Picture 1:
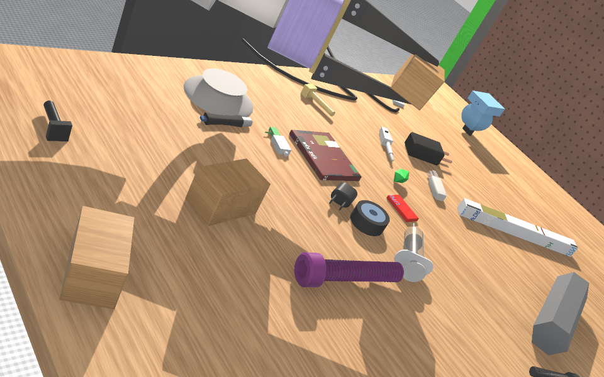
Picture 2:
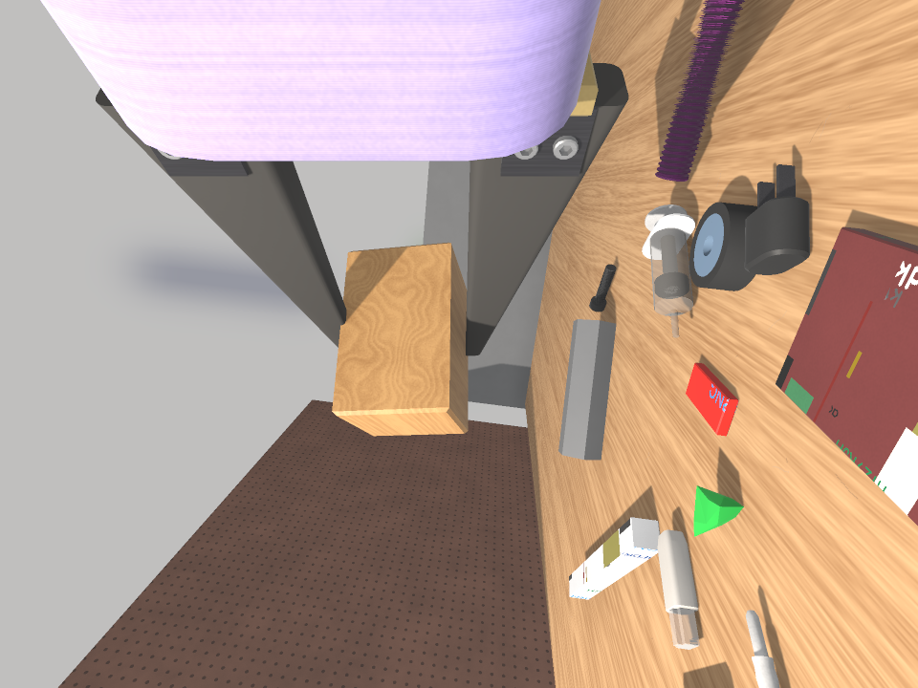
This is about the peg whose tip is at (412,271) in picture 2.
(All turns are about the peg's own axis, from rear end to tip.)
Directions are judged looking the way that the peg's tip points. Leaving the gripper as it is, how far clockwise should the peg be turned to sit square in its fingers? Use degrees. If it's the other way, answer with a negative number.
10
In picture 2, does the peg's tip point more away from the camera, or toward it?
Away
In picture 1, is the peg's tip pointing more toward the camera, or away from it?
Toward
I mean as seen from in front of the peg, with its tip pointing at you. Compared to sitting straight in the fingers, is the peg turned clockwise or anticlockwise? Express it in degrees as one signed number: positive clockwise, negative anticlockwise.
10
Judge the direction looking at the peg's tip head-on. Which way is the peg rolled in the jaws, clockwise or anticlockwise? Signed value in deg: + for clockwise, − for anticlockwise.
10
